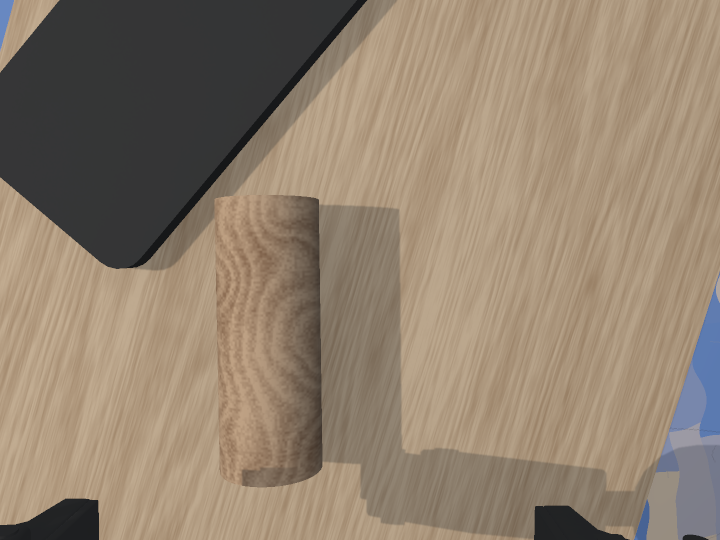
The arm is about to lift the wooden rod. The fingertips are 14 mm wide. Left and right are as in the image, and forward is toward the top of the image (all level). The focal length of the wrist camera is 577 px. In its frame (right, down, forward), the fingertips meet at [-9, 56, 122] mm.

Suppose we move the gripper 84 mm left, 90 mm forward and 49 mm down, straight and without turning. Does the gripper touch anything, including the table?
Yes
